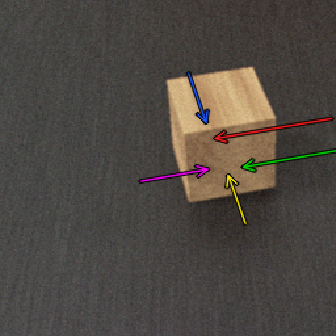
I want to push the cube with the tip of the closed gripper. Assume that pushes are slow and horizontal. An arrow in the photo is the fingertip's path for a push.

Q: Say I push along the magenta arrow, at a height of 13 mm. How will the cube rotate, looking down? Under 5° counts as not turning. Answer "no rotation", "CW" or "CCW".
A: CCW
